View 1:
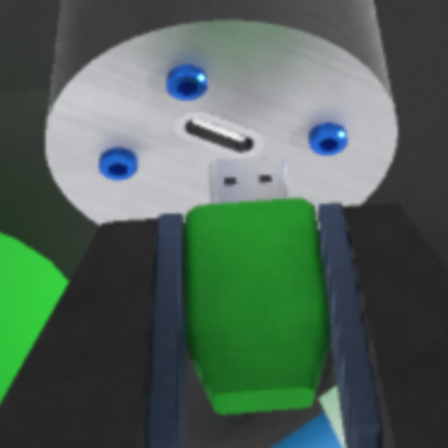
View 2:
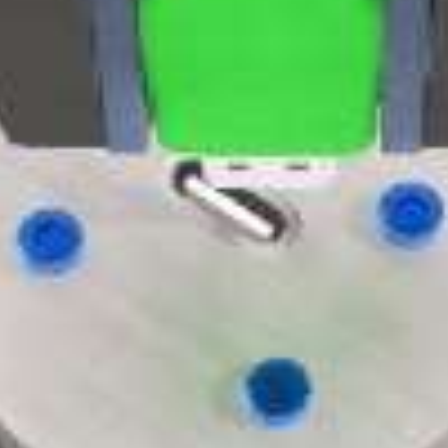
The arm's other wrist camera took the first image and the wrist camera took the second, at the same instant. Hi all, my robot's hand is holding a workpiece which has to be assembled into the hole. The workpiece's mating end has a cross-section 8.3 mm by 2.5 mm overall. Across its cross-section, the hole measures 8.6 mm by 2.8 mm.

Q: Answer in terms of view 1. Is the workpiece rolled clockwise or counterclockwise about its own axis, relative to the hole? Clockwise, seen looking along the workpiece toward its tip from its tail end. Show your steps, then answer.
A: Across its tip, its midline runs from [208, 166] to [284, 161]
Matched to the hole, that would run from [213, 151] to [278, 175]
So it's rolled about 35° counterclockwise
Answer: counterclockwise
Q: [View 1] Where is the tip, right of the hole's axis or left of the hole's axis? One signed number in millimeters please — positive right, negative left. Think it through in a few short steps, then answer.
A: Tip at [246, 163], hole at [219, 135]
Gap along the axis ≈ 4.3 mm
Pushed straight in, it lands at [244, 133]
Its miss has a component of 25.3 px right
Scale that way ≈ 9.11 px/mm
Offset = 25.3 / 9.11 = 2.8 mm
Answer: 2.8
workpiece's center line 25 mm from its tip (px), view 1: [261, 374]
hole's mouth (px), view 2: [228, 201]
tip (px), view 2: [269, 172]
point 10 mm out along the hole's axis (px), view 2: [220, 133]
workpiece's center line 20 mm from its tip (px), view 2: [261, 9]
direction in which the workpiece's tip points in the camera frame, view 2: [-0.01, 0.35, 0.94]
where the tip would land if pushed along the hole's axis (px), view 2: [270, 200]
